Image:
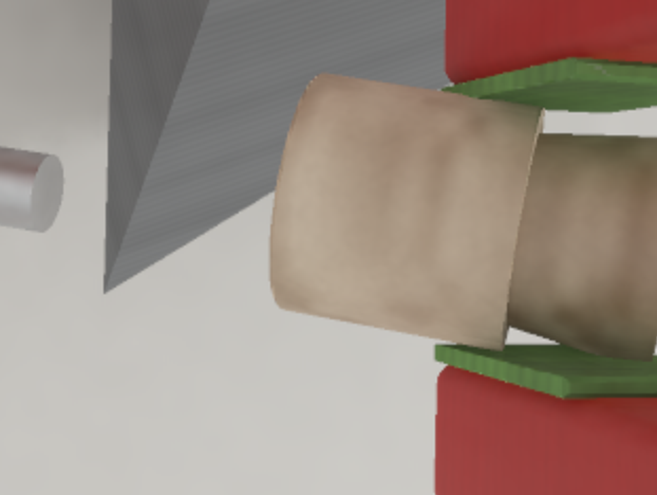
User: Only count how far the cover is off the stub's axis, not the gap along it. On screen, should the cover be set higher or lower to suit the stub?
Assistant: lower
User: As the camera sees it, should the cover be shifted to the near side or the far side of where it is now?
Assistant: the near side
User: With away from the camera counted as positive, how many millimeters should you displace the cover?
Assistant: -1 mm
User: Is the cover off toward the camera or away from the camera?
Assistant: away from the camera
